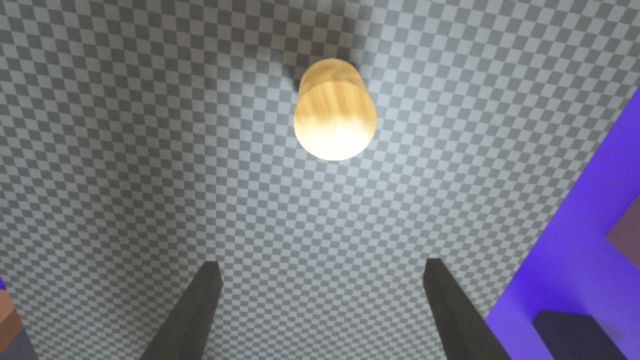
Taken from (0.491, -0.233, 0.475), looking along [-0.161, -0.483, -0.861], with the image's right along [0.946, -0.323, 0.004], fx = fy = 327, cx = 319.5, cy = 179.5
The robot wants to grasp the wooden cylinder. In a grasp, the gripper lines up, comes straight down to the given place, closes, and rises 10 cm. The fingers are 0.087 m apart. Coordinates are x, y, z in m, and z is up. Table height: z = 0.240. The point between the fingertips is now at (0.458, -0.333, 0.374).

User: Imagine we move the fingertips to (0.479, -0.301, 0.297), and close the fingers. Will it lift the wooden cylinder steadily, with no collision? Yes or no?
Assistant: Yes

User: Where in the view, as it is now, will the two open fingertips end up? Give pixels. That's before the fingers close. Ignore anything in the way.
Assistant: (262, 125) and (413, 123)
